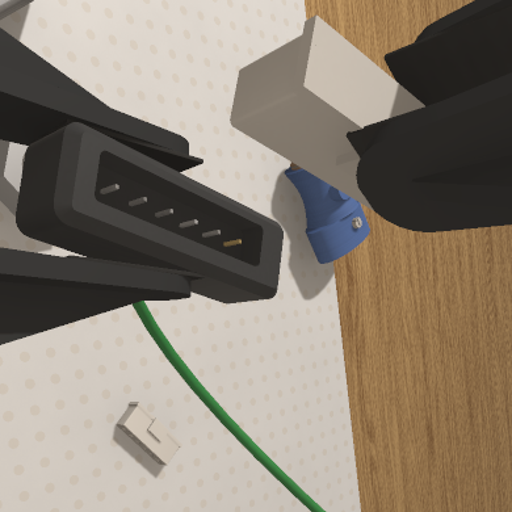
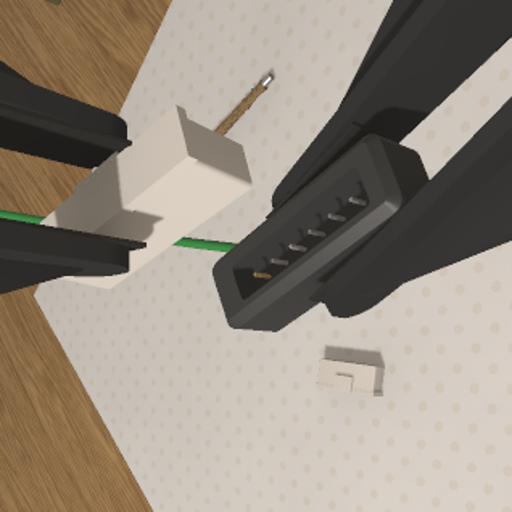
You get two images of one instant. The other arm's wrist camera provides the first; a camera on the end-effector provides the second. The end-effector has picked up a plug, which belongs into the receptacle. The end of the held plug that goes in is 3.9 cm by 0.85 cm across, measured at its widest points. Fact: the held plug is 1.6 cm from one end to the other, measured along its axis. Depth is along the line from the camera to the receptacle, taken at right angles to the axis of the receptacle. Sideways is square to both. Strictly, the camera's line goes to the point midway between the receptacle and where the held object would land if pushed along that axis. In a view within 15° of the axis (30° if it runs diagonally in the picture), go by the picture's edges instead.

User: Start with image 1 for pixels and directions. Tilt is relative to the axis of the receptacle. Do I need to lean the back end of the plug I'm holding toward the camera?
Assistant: No.
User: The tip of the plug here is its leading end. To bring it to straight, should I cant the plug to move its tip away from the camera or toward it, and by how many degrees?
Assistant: Tip toward the camera, 6°
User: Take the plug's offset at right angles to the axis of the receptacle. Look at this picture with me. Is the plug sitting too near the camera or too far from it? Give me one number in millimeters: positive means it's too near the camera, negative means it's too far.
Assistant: -1.2 mm
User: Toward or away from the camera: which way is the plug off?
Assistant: Away from the camera
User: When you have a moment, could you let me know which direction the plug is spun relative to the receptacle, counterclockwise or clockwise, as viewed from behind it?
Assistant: Clockwise
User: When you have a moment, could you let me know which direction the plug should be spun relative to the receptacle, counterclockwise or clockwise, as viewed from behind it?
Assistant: Counterclockwise
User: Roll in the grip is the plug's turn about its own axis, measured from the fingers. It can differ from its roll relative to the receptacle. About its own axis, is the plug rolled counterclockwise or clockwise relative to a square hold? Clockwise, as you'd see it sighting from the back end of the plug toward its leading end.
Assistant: Counterclockwise
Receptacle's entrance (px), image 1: [189, 215]
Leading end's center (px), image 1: [332, 158]
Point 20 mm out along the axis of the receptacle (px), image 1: [262, 195]
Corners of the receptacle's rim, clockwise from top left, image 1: [101, 148], [263, 227], [259, 268], [93, 199]
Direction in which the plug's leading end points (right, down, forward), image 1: [-0.67, -0.04, 0.74]
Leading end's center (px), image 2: [170, 222]
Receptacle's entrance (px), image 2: [295, 238]
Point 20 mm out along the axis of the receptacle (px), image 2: [226, 223]
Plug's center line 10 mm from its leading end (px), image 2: [127, 208]
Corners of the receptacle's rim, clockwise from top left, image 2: [231, 266], [356, 164], [371, 203], [242, 301]
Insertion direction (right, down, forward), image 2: [0.69, -0.05, 0.72]
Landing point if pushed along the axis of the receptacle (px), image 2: [300, 248]
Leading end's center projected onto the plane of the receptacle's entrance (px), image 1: [189, 200]
